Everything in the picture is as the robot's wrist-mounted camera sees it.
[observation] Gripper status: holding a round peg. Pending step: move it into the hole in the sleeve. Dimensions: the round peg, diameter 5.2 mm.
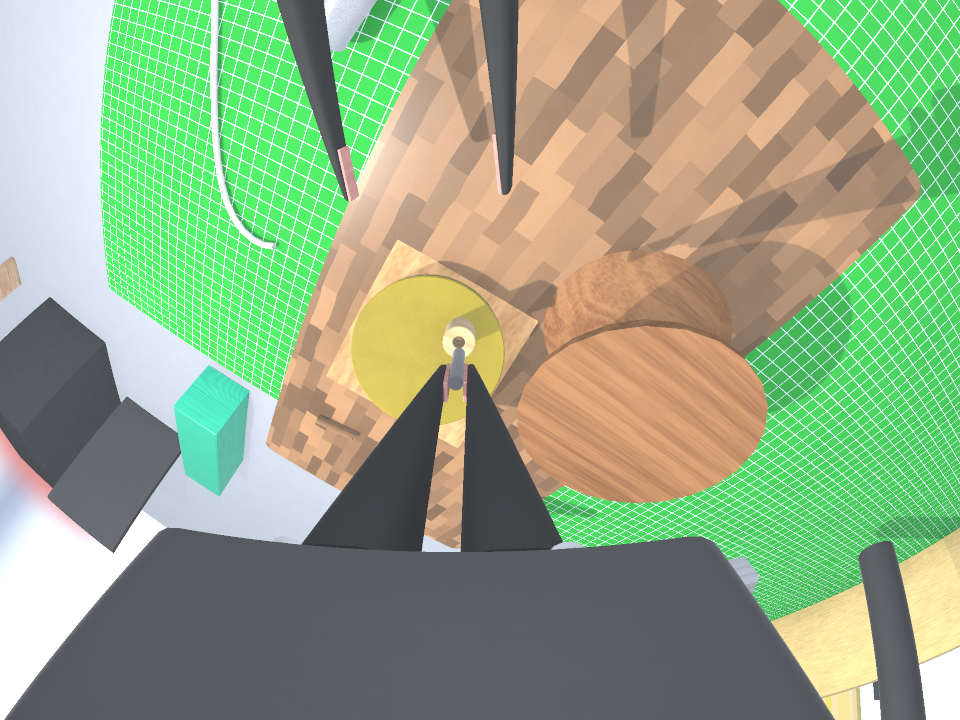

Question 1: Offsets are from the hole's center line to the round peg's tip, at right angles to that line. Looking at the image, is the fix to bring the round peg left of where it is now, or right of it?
The fix is to bring it left.

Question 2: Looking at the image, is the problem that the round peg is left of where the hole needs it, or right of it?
It's right of it.

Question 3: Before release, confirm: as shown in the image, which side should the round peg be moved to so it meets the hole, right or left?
Left

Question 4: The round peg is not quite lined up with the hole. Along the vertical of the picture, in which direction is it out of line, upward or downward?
Upward
